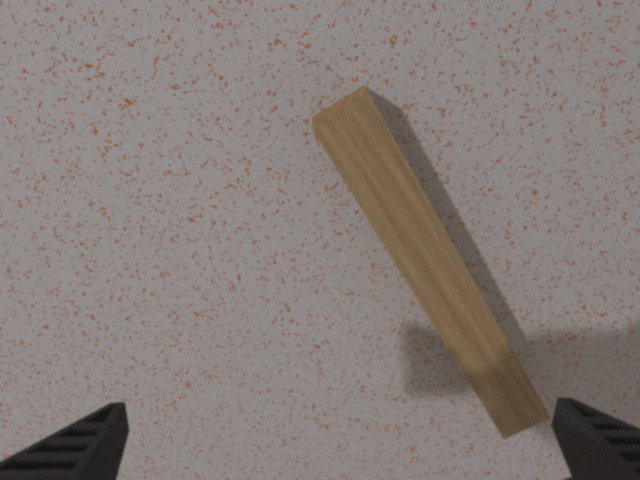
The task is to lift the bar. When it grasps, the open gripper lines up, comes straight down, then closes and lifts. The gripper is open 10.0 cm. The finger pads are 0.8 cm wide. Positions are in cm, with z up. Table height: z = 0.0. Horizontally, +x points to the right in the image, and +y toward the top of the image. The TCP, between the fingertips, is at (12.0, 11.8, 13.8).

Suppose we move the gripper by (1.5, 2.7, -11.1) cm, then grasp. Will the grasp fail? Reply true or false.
true

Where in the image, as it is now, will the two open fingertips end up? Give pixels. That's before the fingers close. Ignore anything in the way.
(235, 161) and (491, 162)

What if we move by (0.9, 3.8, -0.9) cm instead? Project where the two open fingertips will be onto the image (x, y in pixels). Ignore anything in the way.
(156, 249) and (604, 248)

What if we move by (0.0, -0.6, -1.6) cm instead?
(147, 391) and (525, 388)

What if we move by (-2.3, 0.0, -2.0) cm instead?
(61, 364) and (440, 361)

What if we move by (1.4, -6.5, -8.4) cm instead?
(239, 398) and (481, 396)

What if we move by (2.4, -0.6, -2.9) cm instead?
(243, 362) and (592, 359)
